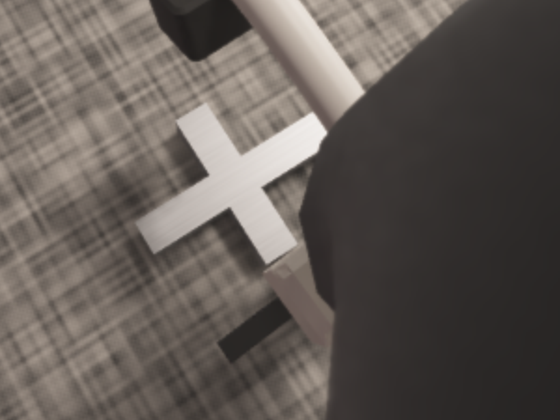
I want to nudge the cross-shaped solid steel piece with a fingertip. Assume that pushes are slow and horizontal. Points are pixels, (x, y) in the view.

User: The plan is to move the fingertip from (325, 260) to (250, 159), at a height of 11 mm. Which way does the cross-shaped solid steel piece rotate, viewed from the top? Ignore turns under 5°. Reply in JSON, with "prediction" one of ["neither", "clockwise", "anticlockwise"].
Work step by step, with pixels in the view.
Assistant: In the view, it goes mostly up.
The center of mass is at (234, 184).
The push's line passes right of the center of mass.
Pushing up, right of the center of mass, turns it counterclockwise.
Answer: {"prediction": "anticlockwise"}
